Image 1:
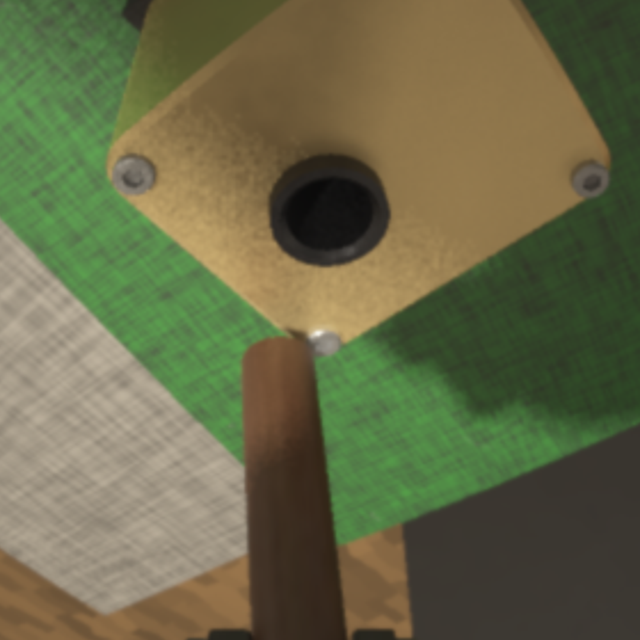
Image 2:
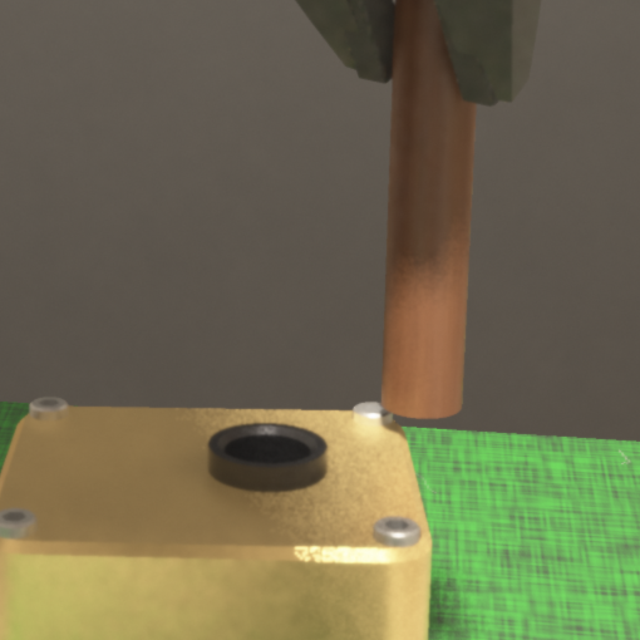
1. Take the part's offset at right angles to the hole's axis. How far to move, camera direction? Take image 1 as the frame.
31 mm toward the camera.
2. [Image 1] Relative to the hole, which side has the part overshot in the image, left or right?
Left
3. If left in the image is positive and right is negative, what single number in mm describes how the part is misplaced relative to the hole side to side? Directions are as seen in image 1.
+12 mm
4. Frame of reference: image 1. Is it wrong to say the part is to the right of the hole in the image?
Yes
